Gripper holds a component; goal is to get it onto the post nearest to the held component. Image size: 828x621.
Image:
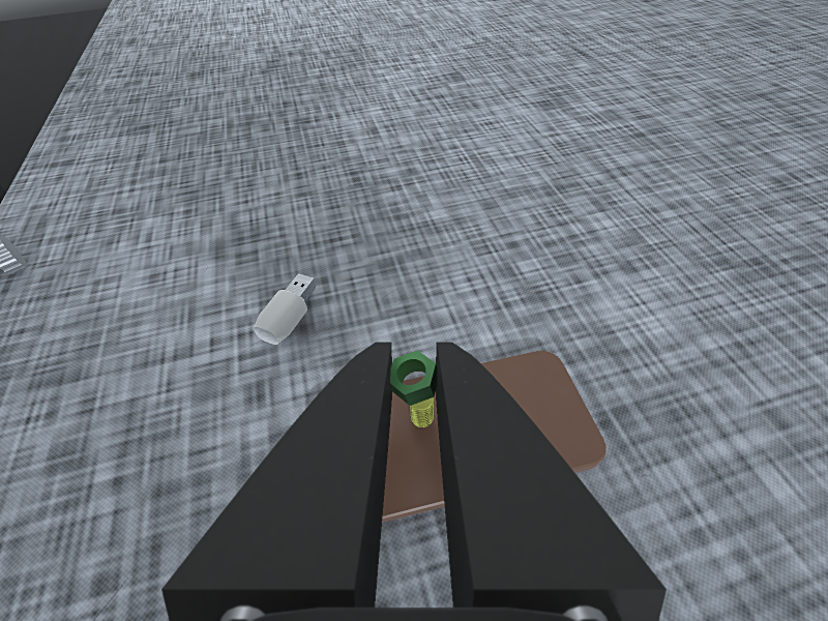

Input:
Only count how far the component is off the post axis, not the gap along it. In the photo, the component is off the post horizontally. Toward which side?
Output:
The left side

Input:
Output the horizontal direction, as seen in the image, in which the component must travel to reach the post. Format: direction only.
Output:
right

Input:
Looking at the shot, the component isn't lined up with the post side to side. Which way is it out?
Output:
Left

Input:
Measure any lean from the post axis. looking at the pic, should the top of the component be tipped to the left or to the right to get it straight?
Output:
right

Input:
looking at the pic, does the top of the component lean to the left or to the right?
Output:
left

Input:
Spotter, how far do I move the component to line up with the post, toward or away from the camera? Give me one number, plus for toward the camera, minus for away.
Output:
-2.1 mm

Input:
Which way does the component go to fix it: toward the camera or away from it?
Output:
Away from the camera, 2.1 mm.
